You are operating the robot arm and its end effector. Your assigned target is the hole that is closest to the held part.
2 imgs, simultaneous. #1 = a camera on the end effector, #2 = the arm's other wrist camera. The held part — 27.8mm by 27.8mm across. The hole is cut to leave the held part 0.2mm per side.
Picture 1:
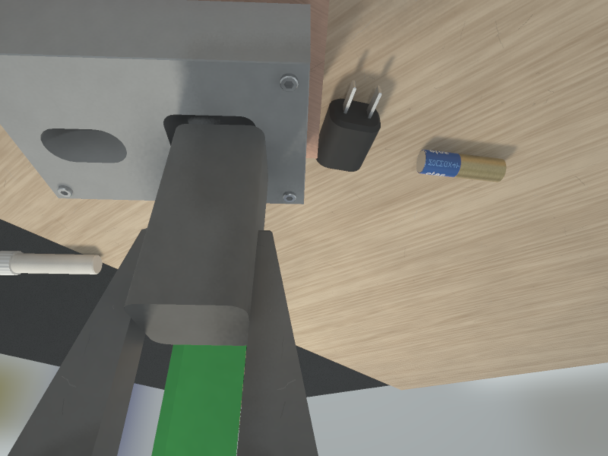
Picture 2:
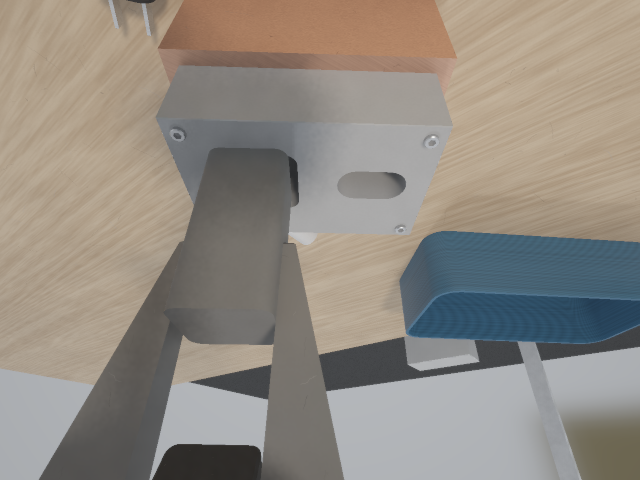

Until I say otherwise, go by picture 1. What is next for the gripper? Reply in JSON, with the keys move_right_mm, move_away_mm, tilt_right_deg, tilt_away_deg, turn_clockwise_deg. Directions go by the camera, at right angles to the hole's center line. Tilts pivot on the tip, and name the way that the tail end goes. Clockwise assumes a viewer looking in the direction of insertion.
{"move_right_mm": -3.5, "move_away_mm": -2.2, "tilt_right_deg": 0, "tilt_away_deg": 0, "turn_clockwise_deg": 0}
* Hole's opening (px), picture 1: (215, 150)
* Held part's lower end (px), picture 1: (224, 157)
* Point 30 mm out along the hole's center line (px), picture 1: (200, 226)
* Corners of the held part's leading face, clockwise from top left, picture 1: (171, 123), (264, 125), (269, 185), (191, 184)
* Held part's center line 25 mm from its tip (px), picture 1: (214, 218)
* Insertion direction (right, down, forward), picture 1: [0.01, -0.83, 0.56]
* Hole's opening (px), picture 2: (261, 183)
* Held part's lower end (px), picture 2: (252, 177)
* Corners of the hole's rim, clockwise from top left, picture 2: (215, 153), (296, 155), (299, 207), (231, 206)
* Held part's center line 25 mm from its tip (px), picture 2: (243, 232)
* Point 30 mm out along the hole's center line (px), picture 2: (251, 249)
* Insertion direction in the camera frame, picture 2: [0.01, -0.83, 0.56]
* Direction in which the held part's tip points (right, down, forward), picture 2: [0.01, -0.83, 0.56]
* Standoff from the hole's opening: 0.2 mm
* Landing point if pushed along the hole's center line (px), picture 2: (252, 177)
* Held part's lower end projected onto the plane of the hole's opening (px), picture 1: (224, 157)

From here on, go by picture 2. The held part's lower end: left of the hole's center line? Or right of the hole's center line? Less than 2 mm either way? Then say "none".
Left

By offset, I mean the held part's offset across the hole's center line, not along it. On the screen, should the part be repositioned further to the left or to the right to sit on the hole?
It should be repositioned further to the right.
